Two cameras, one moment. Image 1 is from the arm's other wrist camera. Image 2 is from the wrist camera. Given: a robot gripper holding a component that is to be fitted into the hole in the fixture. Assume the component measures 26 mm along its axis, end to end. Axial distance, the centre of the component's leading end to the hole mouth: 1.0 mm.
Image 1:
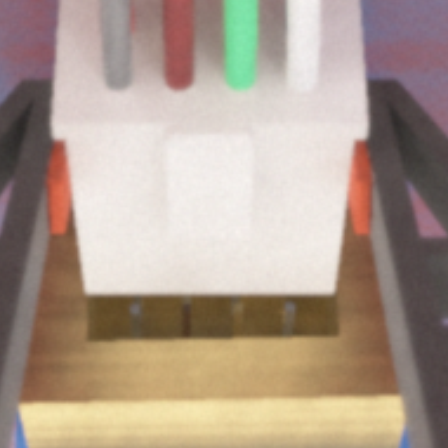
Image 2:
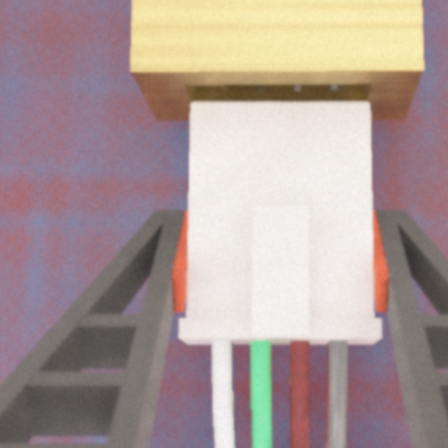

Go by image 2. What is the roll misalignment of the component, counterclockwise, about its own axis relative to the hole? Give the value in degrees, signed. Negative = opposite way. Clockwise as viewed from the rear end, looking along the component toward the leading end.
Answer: -1.2
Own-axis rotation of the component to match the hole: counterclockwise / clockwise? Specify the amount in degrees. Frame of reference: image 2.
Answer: counterclockwise, 1.2°
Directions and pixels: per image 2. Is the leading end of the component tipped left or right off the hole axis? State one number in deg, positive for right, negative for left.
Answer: 0.0
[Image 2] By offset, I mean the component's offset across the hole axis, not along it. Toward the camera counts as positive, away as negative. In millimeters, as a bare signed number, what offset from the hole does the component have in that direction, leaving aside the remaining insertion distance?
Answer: -3.3
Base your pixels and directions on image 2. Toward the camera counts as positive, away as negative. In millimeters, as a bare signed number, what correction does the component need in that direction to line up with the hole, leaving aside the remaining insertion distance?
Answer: 3.3
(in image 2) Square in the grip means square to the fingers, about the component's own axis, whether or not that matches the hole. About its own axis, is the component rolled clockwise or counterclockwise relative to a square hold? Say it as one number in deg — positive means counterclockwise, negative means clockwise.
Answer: 0.0
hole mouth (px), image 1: x=211, y=276
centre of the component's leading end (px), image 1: x=209, y=234
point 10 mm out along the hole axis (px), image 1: x=211, y=213
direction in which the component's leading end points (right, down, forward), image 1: [0.00, 0.60, 0.80]
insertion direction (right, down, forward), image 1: [0.00, 0.61, 0.79]
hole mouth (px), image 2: x=278, y=97
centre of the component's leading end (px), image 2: x=280, y=113
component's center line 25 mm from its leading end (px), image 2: x=280, y=331
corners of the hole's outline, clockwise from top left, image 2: x=184, y=84, x=371, y=83, x=365, y=109, x=194, y=110
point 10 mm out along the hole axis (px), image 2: x=278, y=184
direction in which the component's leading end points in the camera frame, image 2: [0.00, -0.97, 0.23]
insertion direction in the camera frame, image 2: [0.00, -0.98, 0.22]
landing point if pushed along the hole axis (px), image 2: x=280, y=105
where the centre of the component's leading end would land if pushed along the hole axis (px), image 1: x=209, y=240
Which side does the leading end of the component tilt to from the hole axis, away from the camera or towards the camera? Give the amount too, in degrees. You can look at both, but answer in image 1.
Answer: away, 1.0°
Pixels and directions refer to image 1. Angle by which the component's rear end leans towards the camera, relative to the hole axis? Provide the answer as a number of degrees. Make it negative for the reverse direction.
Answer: 1.0
